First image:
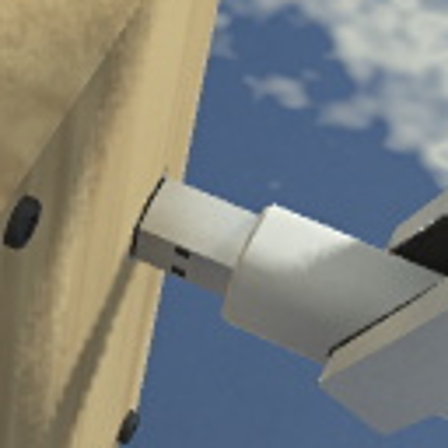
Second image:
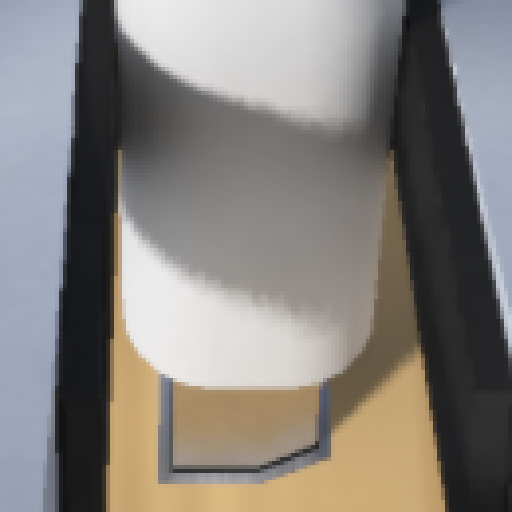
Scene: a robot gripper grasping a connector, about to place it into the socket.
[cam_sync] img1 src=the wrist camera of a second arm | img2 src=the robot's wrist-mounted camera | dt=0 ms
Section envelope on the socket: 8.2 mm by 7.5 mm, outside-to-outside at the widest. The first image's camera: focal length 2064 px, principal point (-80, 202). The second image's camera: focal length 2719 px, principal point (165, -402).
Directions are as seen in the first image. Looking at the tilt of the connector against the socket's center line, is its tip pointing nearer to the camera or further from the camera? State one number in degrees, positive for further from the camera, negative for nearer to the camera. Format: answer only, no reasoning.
0
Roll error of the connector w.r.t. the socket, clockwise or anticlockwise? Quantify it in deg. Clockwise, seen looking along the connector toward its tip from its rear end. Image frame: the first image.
0°
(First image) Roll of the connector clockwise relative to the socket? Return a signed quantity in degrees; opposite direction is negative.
0
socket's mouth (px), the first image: (146, 219)
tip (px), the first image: (147, 219)
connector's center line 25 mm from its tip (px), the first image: (353, 308)
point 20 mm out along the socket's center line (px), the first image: (310, 289)
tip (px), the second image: (242, 396)
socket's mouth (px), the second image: (243, 398)
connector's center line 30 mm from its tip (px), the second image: (255, 48)
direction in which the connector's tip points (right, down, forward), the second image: [0.00, 0.72, 0.70]
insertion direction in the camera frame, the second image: [0.00, 0.72, 0.70]
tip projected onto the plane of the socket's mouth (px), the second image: (242, 398)
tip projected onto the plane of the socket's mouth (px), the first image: (146, 219)
